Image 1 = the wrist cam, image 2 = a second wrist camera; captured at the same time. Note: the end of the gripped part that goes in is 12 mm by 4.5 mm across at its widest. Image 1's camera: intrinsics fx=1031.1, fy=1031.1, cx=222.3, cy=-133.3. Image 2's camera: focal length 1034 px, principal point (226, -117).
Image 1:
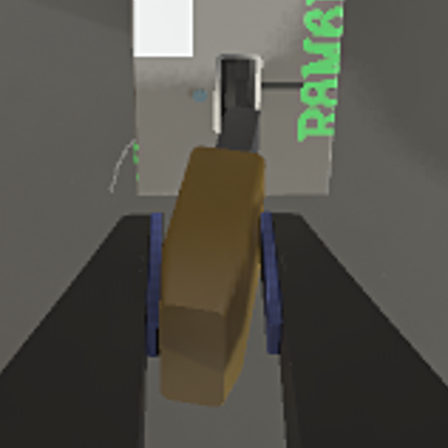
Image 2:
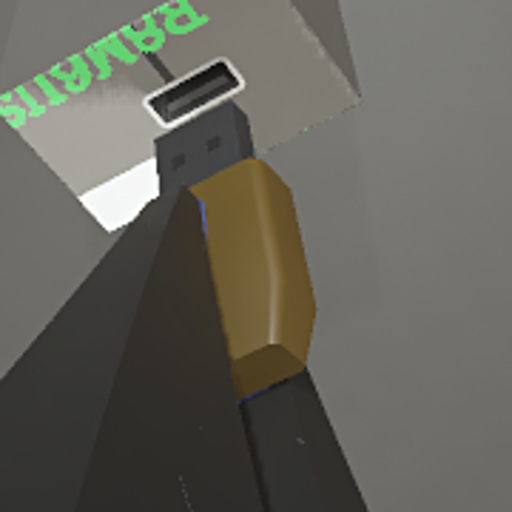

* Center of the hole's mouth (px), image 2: (193, 92)
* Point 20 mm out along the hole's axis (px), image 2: (194, 193)

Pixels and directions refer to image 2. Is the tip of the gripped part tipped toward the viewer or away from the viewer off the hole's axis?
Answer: Toward

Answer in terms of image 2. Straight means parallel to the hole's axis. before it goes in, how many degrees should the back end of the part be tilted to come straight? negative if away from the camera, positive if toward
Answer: +10°
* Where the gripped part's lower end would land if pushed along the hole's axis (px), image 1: (239, 101)
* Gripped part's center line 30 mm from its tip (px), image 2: (230, 342)
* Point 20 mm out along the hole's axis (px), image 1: (244, 197)
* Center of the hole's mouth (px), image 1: (237, 94)
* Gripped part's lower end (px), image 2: (200, 127)
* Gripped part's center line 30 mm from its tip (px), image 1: (199, 324)

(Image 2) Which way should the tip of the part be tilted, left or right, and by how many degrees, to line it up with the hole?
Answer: Right, 6 degrees

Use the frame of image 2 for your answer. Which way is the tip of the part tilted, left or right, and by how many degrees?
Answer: Left, 6 degrees
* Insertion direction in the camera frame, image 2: [-0.03, -0.43, 0.90]
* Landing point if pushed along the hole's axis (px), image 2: (200, 87)
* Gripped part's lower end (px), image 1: (242, 142)
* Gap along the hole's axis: 8.6 mm
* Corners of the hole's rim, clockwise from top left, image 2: (146, 100), (222, 59), (241, 84), (166, 124)
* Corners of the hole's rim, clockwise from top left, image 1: (220, 58), (256, 58), (253, 129), (219, 130)

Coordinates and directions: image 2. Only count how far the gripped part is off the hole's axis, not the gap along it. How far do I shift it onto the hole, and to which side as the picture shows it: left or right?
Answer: 0.9 mm to the left

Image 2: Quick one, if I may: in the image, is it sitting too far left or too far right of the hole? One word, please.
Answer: right
